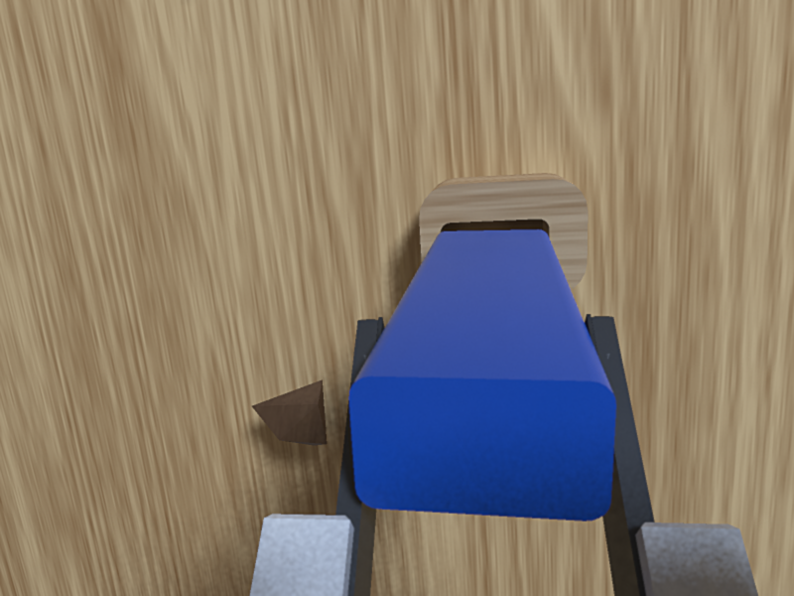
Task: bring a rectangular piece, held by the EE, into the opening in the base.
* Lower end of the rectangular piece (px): (491, 263)
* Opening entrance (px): (494, 252)
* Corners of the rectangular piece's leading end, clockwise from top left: (434, 231), (549, 229), (548, 294), (436, 294)
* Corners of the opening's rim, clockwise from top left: (439, 223), (549, 218), (549, 281), (442, 284)
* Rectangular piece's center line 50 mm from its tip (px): (488, 301)
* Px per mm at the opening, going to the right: 2.6
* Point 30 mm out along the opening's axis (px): (495, 269)
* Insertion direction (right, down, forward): [0.14, -0.26, 0.95]
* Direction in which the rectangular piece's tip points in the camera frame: [0.16, -0.27, 0.95]

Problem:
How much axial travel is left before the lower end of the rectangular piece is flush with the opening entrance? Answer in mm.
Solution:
Can't tell exactly from nearly end-on: about 6 to 31 mm. A look from the side would help.
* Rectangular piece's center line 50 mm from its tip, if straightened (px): (491, 299)
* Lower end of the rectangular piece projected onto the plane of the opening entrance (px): (491, 256)

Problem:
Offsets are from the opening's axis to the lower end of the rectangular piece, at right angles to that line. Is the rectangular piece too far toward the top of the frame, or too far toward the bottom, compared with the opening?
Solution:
Too far toward the bottom

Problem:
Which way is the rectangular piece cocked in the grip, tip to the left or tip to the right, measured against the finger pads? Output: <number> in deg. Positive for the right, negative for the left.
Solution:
4

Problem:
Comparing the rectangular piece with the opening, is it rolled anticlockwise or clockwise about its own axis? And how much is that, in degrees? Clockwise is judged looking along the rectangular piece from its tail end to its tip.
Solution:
Clockwise, 1°

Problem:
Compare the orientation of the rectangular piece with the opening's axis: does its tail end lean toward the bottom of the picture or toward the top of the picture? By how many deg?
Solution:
Down, 1°

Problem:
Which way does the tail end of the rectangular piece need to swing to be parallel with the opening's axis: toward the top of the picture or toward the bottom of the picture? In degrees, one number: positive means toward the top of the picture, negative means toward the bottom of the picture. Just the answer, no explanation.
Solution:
1
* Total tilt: 1°
